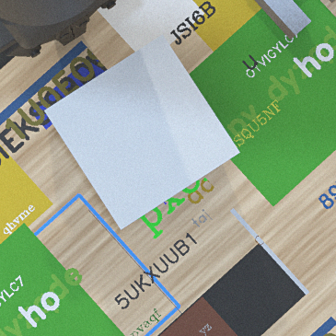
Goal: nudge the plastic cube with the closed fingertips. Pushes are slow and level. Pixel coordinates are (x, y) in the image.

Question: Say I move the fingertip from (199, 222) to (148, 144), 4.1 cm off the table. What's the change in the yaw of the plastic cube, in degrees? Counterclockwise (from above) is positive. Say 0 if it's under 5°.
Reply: 0
